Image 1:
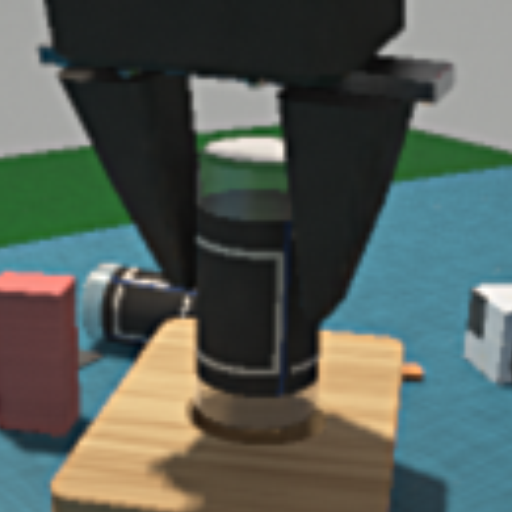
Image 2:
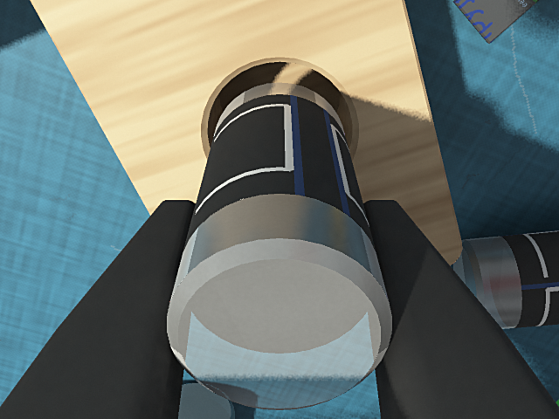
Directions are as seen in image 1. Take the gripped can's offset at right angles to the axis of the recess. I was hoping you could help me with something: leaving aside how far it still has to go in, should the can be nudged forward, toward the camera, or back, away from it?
back
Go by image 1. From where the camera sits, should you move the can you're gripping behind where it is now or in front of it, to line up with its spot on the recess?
Behind
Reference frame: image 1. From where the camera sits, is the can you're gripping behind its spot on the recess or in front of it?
In front
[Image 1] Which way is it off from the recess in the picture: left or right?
Left
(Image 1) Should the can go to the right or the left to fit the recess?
It should go to the right.
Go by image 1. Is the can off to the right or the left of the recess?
It's off to the left.
